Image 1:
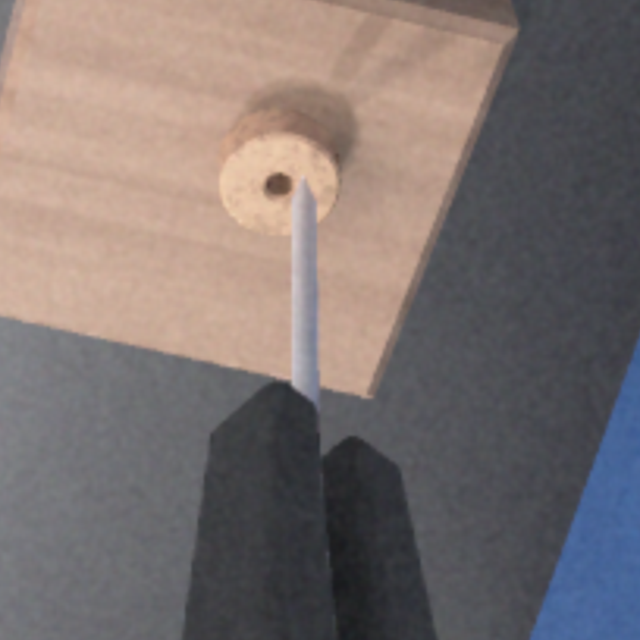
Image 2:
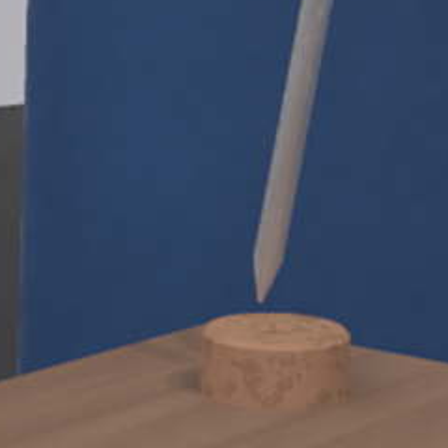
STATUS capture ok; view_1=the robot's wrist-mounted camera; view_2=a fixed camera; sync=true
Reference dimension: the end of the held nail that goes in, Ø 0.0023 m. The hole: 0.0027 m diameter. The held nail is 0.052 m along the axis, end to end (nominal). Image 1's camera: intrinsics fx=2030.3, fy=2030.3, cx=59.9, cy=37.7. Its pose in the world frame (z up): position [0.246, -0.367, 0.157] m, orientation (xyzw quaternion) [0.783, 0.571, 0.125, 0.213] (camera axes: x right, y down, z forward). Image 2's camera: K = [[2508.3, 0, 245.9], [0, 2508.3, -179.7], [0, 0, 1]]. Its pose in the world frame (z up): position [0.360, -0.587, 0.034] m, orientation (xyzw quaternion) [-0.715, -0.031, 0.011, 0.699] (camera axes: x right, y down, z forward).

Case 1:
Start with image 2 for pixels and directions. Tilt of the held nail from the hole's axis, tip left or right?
Left
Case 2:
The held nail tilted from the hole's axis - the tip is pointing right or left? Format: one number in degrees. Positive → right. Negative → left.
-8.9
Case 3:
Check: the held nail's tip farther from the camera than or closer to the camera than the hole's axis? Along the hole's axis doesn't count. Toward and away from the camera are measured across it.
Farther
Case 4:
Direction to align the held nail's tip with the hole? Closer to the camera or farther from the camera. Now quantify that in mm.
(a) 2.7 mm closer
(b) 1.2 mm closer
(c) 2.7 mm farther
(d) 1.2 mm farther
a
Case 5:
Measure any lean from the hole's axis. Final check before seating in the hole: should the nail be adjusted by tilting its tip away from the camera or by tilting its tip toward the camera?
It should be adjusted by tilting its tip 5.9° toward the camera.
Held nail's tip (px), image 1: (303, 176)
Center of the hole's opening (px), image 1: (280, 187)
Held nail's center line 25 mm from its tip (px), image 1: (305, 372)
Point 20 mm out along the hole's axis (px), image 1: (291, 308)
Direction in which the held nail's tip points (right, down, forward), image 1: [0.09, -0.63, 0.78]
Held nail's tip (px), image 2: (260, 301)
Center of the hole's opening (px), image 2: (276, 328)
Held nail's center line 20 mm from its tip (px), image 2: (305, 63)
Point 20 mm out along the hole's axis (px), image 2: (283, 79)
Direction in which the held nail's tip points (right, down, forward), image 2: [-0.18, 0.98, 0.13]
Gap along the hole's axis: 1.5 mm
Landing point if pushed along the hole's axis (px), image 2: (259, 320)
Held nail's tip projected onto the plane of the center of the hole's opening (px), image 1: (302, 168)
